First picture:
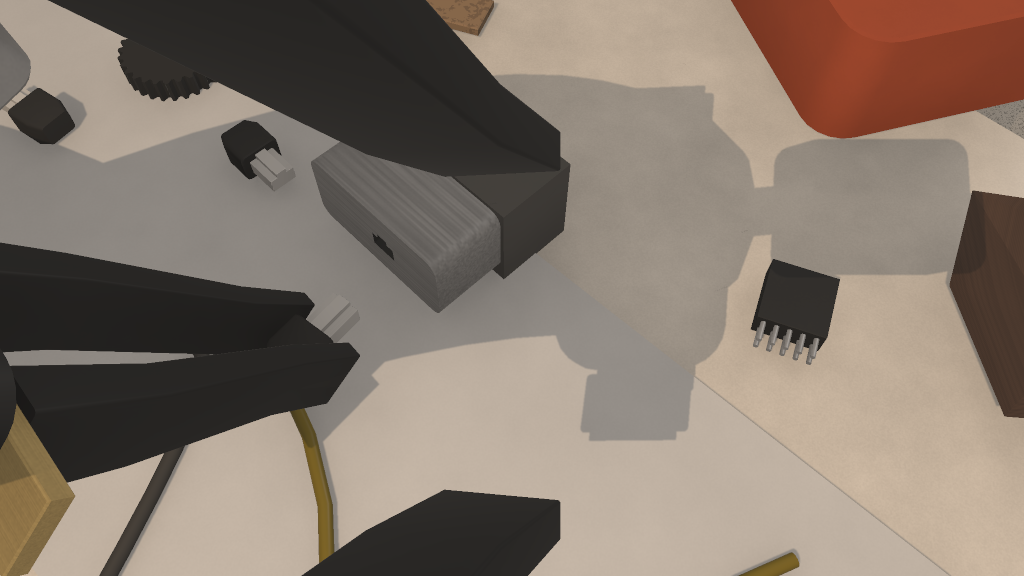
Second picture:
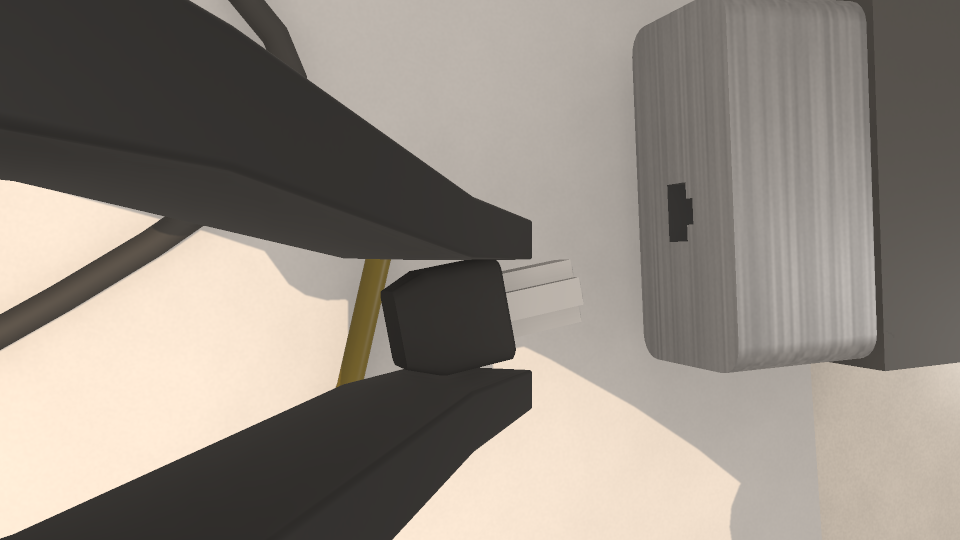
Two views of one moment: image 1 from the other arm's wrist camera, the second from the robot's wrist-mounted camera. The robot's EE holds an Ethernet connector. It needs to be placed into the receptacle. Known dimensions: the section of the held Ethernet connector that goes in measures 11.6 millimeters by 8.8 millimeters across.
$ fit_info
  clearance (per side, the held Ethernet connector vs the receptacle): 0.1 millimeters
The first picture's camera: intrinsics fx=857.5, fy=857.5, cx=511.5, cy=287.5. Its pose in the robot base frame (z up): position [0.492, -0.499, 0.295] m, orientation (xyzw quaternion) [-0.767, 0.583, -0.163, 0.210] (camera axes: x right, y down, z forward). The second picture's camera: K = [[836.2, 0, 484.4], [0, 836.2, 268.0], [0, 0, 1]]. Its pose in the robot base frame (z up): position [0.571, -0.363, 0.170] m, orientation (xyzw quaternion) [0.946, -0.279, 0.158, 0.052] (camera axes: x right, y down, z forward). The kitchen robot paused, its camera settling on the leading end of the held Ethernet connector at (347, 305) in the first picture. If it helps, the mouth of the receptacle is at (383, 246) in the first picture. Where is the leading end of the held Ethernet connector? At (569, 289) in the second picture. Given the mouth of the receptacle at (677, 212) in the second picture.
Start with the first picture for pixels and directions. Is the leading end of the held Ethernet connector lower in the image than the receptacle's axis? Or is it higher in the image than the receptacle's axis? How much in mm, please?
9 mm lower
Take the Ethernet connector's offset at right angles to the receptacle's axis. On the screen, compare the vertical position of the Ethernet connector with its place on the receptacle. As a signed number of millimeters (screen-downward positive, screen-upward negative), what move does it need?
-9 mm
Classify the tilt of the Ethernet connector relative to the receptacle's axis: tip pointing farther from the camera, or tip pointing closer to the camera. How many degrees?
5 degrees farther
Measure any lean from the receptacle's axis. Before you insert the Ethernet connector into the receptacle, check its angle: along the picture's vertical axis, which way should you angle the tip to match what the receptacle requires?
Down
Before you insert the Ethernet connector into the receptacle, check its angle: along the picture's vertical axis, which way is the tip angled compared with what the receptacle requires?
Up
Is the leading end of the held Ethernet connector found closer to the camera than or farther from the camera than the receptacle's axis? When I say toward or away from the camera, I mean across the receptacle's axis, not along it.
Closer
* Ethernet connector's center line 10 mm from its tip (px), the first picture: (327, 325)
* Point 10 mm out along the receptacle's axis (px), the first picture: (362, 262)
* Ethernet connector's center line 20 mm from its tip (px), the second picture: (469, 312)
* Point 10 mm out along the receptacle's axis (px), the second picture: (633, 214)
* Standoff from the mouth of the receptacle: 28 mm
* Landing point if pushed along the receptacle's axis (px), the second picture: (696, 281)
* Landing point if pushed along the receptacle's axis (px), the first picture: (405, 260)
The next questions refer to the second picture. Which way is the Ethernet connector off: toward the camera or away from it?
Toward the camera, 6 mm.
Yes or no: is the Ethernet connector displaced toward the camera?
Yes
